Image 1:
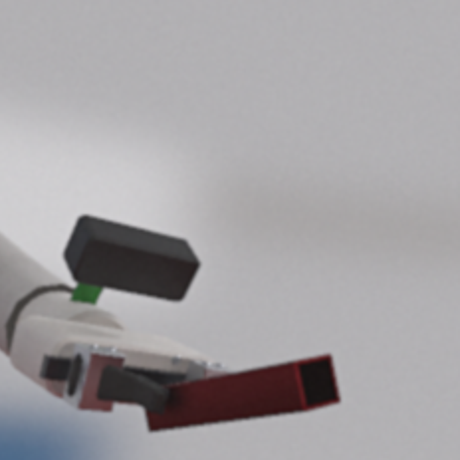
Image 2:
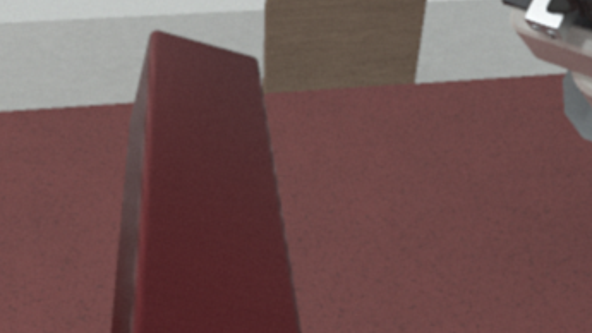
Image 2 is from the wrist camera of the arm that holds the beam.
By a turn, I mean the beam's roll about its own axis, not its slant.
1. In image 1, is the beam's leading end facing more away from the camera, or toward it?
Toward
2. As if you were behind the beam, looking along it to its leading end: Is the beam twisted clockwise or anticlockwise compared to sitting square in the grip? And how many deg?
Clockwise, 16°
